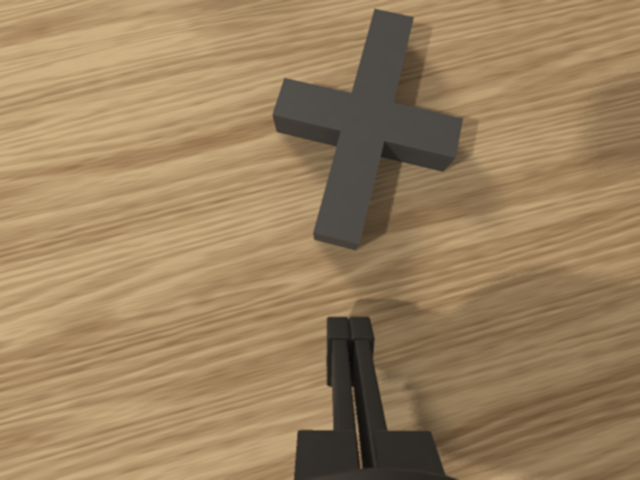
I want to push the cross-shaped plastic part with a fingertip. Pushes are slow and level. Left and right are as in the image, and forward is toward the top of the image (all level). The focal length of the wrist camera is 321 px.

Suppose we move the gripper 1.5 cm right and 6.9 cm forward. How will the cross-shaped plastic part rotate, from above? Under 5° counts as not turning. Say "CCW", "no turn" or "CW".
no turn

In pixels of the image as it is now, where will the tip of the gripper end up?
(374, 196)
